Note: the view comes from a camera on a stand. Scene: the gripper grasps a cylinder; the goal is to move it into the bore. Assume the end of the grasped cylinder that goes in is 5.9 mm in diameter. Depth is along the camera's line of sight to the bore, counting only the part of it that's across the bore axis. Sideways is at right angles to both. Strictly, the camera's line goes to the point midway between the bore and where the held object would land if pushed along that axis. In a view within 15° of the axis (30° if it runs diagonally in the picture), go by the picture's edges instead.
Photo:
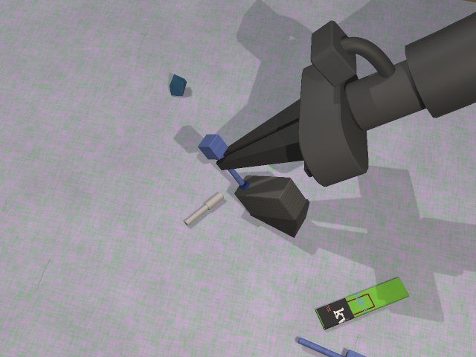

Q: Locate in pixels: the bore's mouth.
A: (244, 184)
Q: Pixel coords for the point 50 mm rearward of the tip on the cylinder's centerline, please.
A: (216, 151)
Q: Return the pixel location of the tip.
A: (242, 184)
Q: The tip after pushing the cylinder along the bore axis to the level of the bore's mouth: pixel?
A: (242, 184)
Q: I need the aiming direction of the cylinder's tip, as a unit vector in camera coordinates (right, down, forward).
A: [0.52, 0.66, 0.55]
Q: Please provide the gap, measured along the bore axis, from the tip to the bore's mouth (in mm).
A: 0.1 mm
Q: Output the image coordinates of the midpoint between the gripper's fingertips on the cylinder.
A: (219, 162)
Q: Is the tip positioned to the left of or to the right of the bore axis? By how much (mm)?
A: Left, 1.1 mm
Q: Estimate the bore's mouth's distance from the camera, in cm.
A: 64.2 cm
